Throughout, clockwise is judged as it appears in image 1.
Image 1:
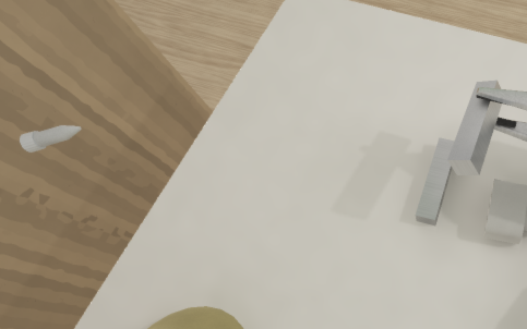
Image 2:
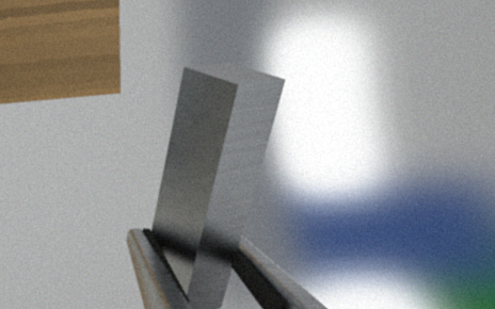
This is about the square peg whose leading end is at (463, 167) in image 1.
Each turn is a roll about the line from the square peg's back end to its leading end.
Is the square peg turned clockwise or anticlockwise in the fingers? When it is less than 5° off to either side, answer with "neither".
anticlockwise
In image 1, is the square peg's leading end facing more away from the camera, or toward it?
toward
